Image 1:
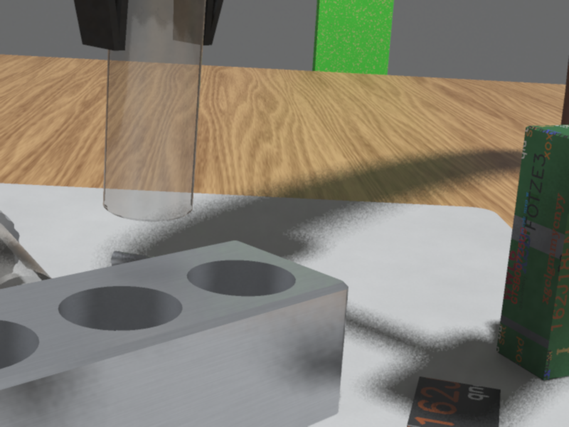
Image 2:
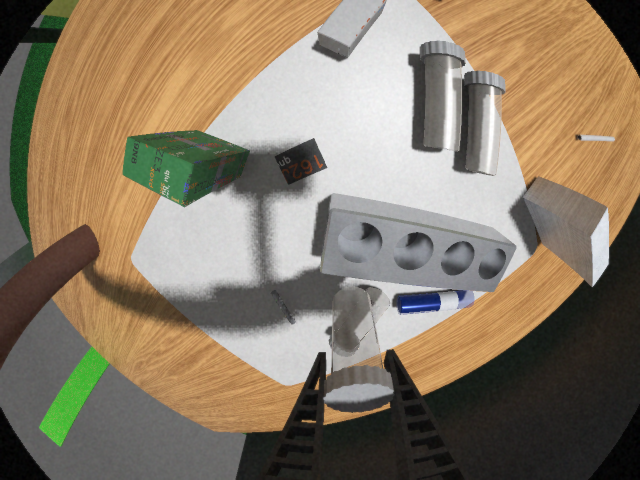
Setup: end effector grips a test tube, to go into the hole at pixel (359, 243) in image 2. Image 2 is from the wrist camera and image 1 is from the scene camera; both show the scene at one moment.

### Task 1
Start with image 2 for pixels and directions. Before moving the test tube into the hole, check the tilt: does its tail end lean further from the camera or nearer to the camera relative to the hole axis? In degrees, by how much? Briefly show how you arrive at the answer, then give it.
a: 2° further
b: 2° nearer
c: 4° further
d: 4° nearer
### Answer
Leading end at (351, 300)
50 mm back along its center line: (356, 359)
If it were straight, that would be at (355, 362)
The difference has a component of 2.1 px nearer to the camera
At about 0.99 px/mm, that's 2.1 / 0.99 = 2.1 mm
Its tail end leans asin(2.1 / 50) = 2° that way, so its leading end points further from the camera
Answer: b
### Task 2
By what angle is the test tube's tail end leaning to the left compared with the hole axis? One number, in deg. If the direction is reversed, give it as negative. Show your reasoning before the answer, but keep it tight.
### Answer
Leading end at (351, 300)
50 mm back along its center line: (356, 359)
If it were straight, that would be at (355, 362)
The difference has a component of 1.5 px to the right
At about 1.92 px/mm, that's 1.5 / 1.92 = 0.8 mm
Its tail end leans asin(0.8 / 50) = 1° that way, so its leading end points to the left
Answer: -1
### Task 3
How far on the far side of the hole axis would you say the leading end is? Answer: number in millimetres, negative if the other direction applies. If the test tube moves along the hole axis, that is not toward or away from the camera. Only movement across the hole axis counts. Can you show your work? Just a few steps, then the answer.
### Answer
Image 2: leading end at (351, 300), hole at (359, 243)
Image 1: leading end at (147, 209), hole at (241, 277)
Let g be the gap along the axis, d the offset away from image 2's camera, and s the offset to the right in image 2
s ≈ -10.3 mm
In image 2 it looks 37.6 mm out along the axis: 0.46 g + 0.88 d + 0.07 s = 37.6
In image 1 it looks 18.5 mm out along the axis: 0.94 g + 0.16 d - 0.29 s = 18.5
Solving: g = 10.0 mm, d = 38.3 mm
Answer: 38.3
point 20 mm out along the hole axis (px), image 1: (245, 204)
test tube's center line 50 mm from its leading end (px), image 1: (156, 35)
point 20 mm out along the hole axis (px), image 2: (363, 259)
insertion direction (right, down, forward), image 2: [0.07, -0.44, 0.89]
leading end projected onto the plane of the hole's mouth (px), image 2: (350, 291)
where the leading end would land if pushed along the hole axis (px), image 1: (147, 241)
